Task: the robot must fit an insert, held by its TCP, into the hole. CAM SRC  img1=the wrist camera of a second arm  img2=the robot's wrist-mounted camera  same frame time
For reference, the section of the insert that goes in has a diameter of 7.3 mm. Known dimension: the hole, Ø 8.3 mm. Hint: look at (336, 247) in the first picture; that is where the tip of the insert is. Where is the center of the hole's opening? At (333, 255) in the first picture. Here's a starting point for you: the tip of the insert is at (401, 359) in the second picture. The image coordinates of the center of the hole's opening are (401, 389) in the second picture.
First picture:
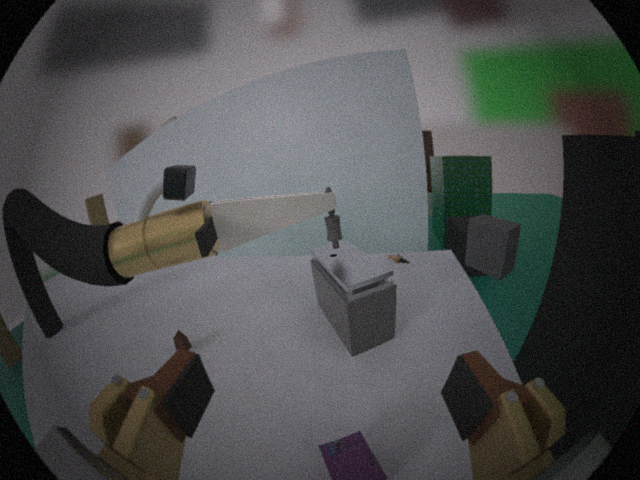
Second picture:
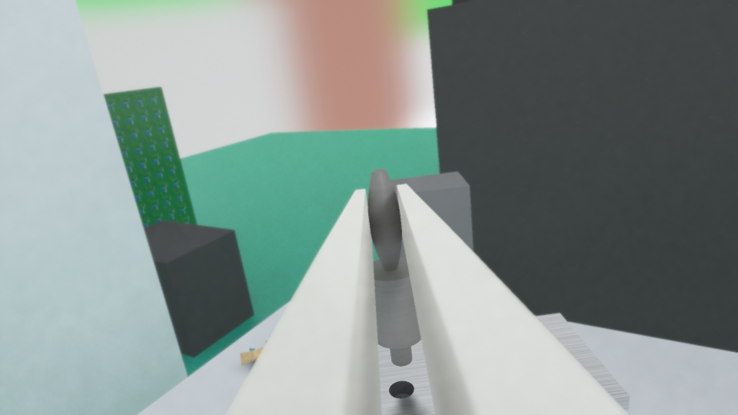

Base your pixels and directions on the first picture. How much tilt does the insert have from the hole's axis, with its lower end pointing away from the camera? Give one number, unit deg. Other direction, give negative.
0

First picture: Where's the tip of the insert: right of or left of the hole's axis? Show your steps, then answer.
Lower end at (336, 247), hole at (333, 255)
Gap along the axis ≈ 8.8 mm
Pushed straight in, it lands at (337, 254)
Its miss has a component of 3.8 px right
Scale that way ≈ 0.89 px/mm
Offset = 3.8 / 0.89 = 4.3 mm
=> Right

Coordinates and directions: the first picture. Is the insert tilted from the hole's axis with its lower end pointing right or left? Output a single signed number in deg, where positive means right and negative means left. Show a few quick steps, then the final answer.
Lower end at (336, 247)
50 mm back along its center line: (330, 203)
If it were straight, that would be at (330, 203)
The difference has a component of 0.1 px left
At about 0.96 px/mm, that's 0.1 / 0.96 = 0.1 mm
Its top leans asin(0.1 / 50) = 0° that way
=> 0
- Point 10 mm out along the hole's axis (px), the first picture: (332, 247)
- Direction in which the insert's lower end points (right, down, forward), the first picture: [0.14, 0.94, 0.31]
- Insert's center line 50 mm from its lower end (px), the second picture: (385, 223)
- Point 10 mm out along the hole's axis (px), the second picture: (398, 364)
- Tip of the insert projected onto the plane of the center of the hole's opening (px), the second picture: (404, 381)
